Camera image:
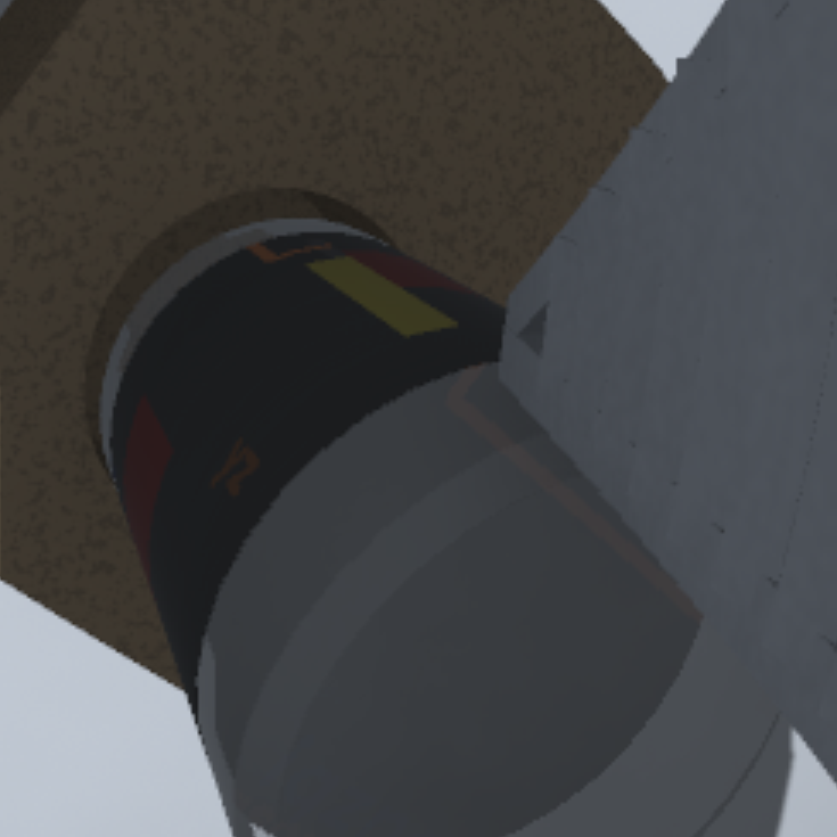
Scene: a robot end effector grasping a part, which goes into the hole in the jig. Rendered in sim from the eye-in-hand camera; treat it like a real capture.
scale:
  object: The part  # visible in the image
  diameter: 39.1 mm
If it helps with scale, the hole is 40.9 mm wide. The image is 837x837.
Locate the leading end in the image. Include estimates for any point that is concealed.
[276, 395]
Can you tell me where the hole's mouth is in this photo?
[264, 373]
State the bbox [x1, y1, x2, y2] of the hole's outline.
[84, 188, 425, 541]
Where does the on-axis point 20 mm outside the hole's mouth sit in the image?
[336, 436]
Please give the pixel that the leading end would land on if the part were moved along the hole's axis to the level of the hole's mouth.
[264, 384]
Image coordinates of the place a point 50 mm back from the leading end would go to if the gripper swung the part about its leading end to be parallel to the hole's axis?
[519, 618]
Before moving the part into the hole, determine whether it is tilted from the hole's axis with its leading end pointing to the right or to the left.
right
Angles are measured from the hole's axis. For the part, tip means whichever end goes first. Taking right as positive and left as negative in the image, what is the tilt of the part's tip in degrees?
5.2°
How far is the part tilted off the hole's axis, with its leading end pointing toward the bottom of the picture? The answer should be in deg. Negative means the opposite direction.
0.4
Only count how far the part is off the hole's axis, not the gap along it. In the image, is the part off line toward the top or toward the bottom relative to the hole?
Toward the bottom
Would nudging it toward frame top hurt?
No
